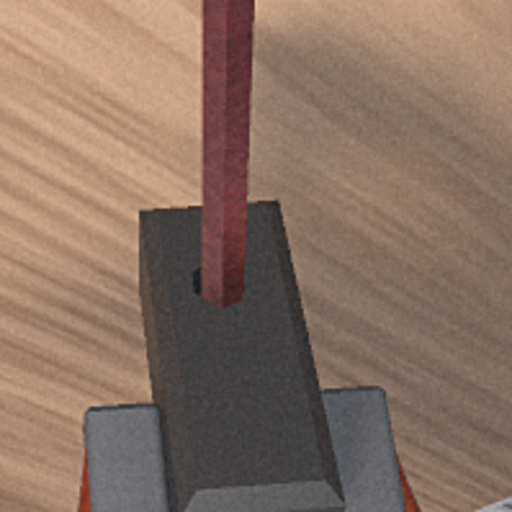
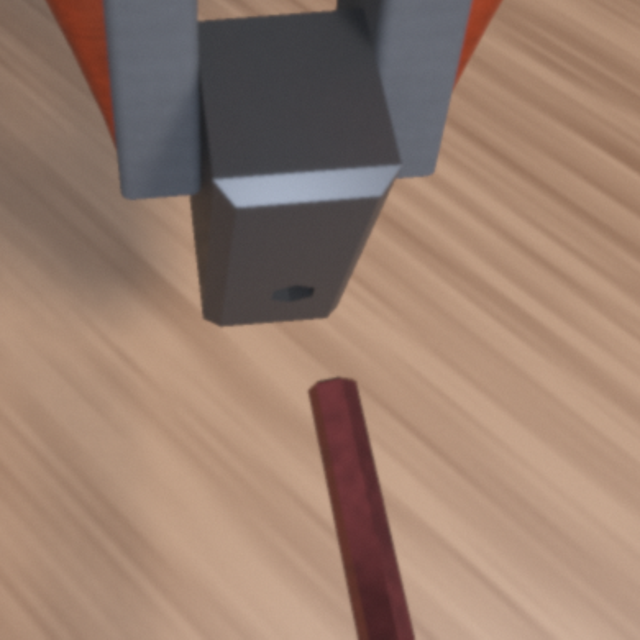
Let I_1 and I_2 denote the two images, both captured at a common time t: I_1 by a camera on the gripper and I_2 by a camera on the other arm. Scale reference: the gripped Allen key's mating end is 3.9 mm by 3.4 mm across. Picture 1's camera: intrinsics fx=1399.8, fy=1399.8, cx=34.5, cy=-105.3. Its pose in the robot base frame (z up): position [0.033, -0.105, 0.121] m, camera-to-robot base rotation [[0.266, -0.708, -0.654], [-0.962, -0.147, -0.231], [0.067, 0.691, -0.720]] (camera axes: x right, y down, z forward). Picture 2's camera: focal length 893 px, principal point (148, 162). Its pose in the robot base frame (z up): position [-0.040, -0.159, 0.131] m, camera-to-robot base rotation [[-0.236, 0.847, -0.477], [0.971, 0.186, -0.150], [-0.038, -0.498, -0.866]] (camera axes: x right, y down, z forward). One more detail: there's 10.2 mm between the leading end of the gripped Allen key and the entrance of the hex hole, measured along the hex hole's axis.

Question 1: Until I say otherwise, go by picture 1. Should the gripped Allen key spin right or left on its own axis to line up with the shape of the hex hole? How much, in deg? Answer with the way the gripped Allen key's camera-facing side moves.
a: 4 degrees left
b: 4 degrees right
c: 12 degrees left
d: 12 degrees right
d
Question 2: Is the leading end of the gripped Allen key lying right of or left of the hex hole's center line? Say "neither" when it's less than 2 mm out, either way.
neither
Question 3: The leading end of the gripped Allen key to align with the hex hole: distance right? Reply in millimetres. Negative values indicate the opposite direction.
-1
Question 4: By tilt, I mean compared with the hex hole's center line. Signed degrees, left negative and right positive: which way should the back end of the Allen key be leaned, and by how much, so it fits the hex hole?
+2°
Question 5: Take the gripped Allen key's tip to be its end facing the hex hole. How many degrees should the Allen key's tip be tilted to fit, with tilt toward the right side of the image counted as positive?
-2°
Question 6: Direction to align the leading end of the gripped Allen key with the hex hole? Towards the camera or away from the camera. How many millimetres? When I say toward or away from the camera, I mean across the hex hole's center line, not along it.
7 mm away
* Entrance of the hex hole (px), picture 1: (213, 281)
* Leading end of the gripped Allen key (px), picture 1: (223, 289)
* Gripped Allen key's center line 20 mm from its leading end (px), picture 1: (225, 144)
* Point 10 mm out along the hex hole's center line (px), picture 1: (218, 219)
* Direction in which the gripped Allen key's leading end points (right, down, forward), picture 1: [0.08, 0.73, 0.68]
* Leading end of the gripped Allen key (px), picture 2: (331, 382)
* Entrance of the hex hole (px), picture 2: (292, 293)
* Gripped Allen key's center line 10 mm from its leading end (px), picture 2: (359, 516)
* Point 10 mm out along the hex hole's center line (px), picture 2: (310, 403)
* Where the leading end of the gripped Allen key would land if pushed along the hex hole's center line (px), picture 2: (310, 264)
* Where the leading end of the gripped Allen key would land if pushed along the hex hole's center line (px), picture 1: (217, 350)
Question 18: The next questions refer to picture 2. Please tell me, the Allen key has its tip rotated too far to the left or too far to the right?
Too far to the left.
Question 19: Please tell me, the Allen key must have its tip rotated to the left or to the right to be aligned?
To the right.
